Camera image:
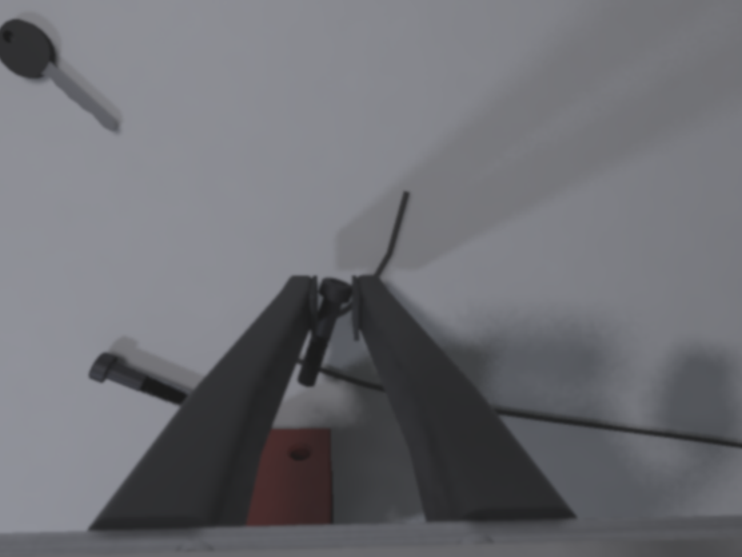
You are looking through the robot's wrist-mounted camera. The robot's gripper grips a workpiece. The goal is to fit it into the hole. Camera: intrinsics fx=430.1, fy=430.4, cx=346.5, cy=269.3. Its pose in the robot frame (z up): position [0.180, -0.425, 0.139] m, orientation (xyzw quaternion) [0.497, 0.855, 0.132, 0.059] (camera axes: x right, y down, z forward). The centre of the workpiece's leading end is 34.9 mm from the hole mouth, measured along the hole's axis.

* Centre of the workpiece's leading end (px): x=305, y=382
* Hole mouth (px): x=300, y=451
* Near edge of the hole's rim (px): x=300, y=458
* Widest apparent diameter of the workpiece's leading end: 19 px
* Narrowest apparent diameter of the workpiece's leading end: 9 px
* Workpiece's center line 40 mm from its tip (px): x=336, y=289
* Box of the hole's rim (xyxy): [290, 445, 309, 458]
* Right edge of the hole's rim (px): x=309, y=450
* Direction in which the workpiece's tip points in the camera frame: [-0.30, 0.93, 0.21]
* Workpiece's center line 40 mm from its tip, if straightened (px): x=303, y=286
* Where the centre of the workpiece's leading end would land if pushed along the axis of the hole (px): x=308, y=455
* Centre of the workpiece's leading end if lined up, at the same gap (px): x=297, y=378
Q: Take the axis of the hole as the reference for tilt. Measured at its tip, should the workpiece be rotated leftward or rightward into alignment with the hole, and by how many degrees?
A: Rightward, 18°
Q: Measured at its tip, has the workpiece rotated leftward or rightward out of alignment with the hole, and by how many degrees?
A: Leftward, 18°
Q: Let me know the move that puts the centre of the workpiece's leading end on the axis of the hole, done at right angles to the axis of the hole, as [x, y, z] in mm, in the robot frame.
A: [1.8, -3.1, -2.7]
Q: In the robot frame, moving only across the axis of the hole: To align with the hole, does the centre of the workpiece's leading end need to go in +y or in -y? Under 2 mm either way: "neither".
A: -y
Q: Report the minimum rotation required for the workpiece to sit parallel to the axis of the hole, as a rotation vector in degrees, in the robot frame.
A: [-1, 3, 18]
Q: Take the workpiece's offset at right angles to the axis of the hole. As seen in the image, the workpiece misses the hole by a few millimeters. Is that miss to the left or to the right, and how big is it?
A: To the right, 3.3 mm
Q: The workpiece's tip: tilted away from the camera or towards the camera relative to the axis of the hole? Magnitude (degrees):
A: Towards, 1°
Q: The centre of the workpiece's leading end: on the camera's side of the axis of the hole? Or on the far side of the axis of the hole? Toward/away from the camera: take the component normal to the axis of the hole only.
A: Camera's side
